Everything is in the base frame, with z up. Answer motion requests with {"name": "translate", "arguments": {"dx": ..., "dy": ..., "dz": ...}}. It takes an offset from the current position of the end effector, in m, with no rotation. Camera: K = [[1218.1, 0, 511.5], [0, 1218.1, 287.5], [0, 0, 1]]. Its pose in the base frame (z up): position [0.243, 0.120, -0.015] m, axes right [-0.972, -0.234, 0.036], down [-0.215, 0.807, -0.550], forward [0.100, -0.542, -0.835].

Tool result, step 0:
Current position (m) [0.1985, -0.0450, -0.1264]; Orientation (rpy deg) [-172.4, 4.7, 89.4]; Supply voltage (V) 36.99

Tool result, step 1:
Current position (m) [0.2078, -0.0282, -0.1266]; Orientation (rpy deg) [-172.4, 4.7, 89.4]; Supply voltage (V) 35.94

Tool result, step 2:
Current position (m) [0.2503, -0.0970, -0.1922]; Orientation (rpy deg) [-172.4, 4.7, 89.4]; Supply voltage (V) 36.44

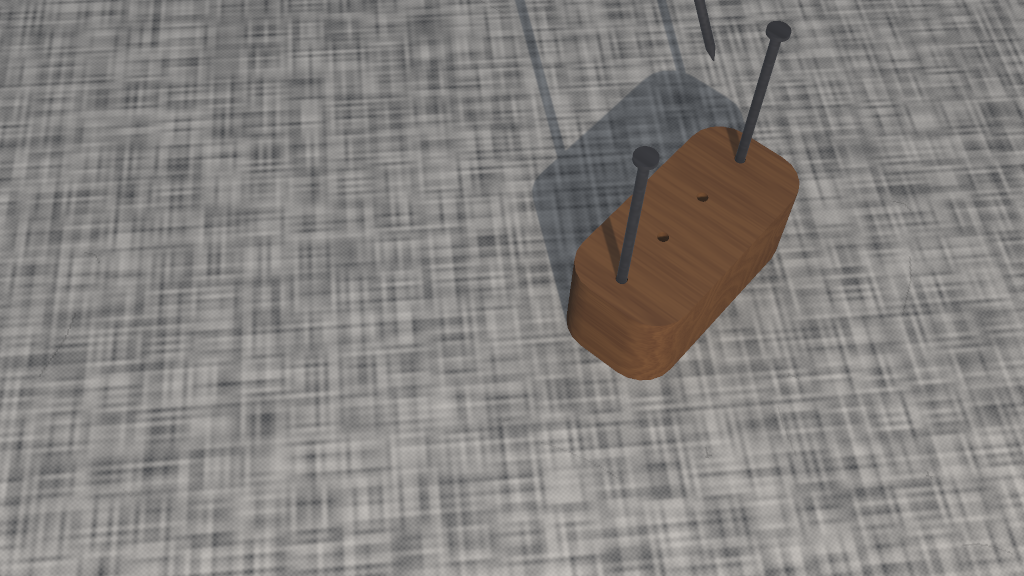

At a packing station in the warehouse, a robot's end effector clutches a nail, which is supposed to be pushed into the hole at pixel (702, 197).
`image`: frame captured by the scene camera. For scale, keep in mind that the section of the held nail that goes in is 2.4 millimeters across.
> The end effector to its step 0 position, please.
{"name": "translate", "arguments": {"dx": -0.0518, "dy": 0.0520, "dz": 0.0658}}
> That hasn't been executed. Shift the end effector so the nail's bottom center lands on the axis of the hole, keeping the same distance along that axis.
{"name": "translate", "arguments": {"dx": -0.0042, "dy": 0.0295, "dz": 0.0000}}
